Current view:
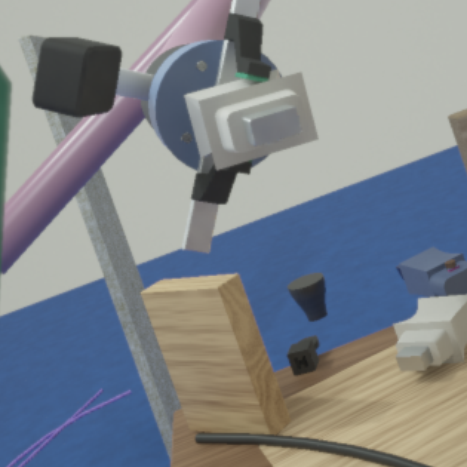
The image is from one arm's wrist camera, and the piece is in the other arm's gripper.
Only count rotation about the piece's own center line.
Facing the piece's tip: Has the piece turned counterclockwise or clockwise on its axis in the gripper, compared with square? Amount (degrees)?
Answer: 26 degrees counterclockwise
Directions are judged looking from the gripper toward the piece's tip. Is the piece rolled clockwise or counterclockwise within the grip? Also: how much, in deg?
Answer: 26 degrees clockwise
